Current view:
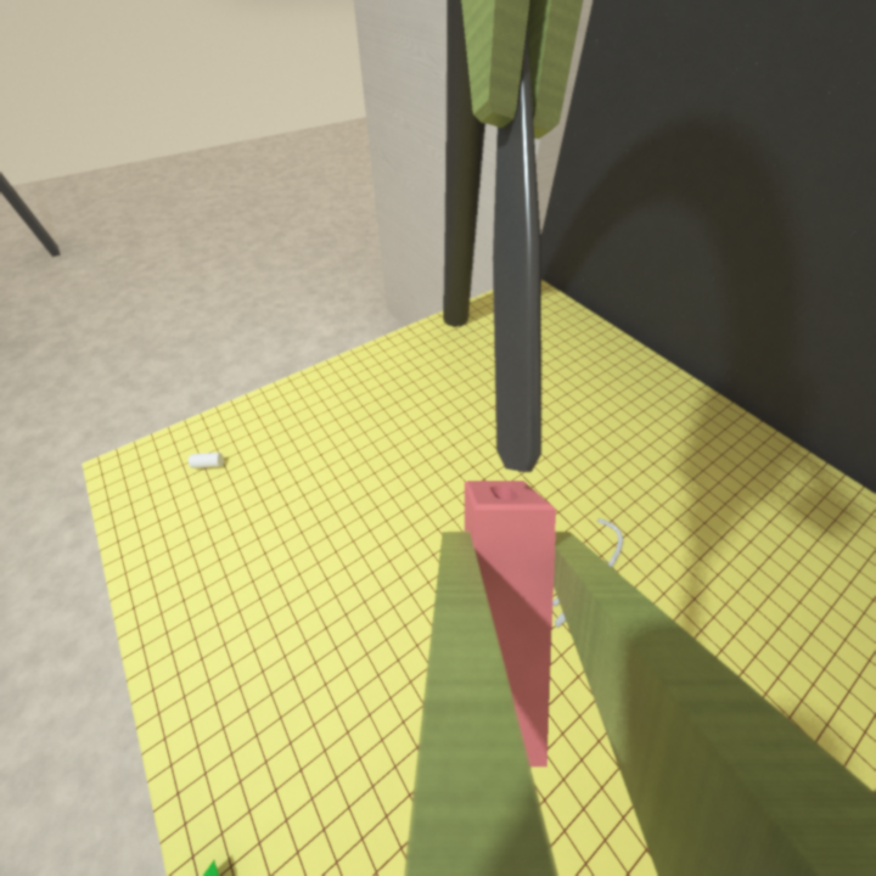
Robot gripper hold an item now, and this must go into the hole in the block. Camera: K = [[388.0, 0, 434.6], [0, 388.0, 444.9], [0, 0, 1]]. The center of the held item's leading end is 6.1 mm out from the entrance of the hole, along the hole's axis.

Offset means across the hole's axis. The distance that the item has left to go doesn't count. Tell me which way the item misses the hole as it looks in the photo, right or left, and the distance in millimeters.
Right, 3 millimeters
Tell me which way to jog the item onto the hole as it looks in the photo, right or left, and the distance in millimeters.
Left, 3 millimeters
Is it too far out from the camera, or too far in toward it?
Too far in toward the camera, 4 mm.
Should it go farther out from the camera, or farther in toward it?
Farther out from the camera, 4 mm.
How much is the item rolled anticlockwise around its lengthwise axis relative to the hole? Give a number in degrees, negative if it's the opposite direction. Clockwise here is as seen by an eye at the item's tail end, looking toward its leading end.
+34
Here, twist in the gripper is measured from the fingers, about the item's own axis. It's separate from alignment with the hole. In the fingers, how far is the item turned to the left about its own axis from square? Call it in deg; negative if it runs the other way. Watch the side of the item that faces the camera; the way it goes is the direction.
-7
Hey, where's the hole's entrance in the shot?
(503, 492)
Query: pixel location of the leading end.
(518, 470)
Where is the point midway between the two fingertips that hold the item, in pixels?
(516, 126)
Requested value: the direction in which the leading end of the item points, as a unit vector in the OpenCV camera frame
[0.04, 0.99, 0.13]
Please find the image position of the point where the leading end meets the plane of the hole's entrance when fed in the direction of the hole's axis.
(517, 497)
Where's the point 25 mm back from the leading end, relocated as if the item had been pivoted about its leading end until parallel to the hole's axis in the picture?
(520, 353)
